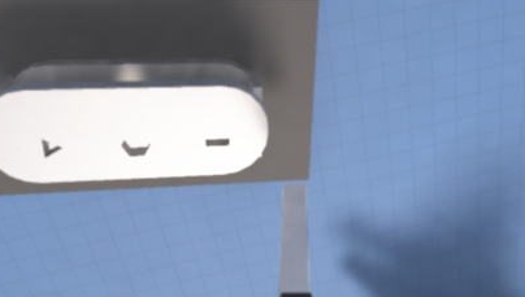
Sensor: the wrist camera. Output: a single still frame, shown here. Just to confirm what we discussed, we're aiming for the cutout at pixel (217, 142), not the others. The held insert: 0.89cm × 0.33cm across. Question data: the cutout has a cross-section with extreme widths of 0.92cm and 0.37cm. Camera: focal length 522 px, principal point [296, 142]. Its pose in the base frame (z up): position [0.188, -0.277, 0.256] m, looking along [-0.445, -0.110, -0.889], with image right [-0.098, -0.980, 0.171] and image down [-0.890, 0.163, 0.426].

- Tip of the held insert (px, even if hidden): [294, 186]
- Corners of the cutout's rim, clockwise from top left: [204, 138], [230, 137], [230, 146], [205, 147]
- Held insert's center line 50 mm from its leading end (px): [294, 267]
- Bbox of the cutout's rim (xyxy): [204, 137, 230, 147]
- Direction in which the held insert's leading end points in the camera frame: [0.00, -0.42, 0.91]
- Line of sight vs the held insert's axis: 29°
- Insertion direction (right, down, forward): [-0.17, -0.43, 0.89]
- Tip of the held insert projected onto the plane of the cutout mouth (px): [292, 180]
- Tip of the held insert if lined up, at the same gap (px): [218, 147]
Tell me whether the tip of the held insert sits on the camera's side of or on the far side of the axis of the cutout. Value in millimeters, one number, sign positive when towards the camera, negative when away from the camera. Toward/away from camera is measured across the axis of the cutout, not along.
-23.4
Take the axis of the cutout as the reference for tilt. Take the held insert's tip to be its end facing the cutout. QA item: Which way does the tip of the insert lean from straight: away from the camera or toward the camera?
The tip leans 3° away from the camera.
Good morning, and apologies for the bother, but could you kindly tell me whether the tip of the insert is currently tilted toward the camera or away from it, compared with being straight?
Away
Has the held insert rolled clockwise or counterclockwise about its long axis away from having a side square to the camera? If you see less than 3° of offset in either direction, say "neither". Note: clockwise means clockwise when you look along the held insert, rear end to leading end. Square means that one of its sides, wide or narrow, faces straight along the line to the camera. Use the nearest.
neither
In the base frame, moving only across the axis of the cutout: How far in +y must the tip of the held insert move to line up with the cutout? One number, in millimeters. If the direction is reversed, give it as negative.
26.2
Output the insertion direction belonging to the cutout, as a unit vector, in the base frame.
[0.00, 0.00, -1.00]
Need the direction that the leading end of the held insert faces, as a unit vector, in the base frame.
[-0.04, -0.17, -0.99]
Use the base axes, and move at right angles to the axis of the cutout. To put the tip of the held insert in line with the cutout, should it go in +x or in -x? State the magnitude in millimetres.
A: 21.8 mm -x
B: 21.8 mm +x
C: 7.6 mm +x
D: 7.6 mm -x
B
